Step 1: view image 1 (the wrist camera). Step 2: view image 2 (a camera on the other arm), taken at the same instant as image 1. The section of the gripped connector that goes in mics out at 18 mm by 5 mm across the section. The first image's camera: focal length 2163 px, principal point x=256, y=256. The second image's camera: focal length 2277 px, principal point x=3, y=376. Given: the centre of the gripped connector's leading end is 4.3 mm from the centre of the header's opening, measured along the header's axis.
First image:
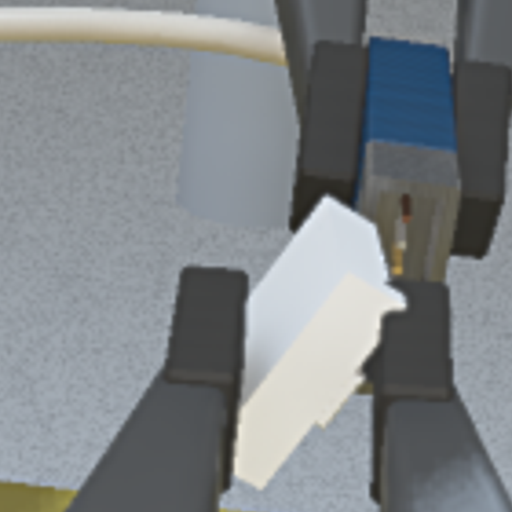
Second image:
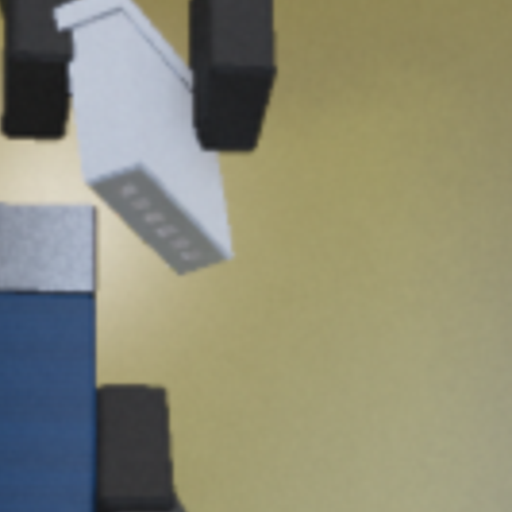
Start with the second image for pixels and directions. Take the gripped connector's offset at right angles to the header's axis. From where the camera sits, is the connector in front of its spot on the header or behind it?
in front
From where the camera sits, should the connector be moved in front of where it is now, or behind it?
behind
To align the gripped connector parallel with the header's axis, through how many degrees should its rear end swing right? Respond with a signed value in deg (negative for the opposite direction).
+6
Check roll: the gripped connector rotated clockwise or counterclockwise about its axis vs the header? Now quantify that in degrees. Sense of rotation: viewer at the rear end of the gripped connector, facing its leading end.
clockwise, 28°
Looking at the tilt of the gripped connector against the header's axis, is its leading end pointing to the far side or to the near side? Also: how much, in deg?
far side, 1°
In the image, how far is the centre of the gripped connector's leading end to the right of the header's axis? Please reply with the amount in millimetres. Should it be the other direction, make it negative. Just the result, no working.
+9.4
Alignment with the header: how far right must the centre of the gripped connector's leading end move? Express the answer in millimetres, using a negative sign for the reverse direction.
-9.4
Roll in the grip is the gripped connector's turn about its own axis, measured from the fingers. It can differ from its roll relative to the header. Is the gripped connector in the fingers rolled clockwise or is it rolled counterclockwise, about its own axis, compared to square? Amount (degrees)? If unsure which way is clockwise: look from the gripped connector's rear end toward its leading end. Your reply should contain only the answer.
clockwise, 32°
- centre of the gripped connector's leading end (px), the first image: x=288, y=290
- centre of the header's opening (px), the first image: x=395, y=291
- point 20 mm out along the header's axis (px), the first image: x=397, y=407
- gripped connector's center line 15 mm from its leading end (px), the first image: x=302, y=376
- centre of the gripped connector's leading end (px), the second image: x=160, y=224
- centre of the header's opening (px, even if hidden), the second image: x=42, y=274
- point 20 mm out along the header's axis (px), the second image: x=46, y=64
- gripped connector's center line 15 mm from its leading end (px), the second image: x=139, y=66
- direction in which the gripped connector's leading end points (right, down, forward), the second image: [0.09, 0.89, -0.45]
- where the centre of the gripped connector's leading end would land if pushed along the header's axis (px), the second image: x=161, y=270
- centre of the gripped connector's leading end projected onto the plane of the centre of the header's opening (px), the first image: x=289, y=267
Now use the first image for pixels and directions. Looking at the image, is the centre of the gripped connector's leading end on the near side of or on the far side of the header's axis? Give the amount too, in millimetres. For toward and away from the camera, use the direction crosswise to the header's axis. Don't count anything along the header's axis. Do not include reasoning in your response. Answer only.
near side, 2.0 mm
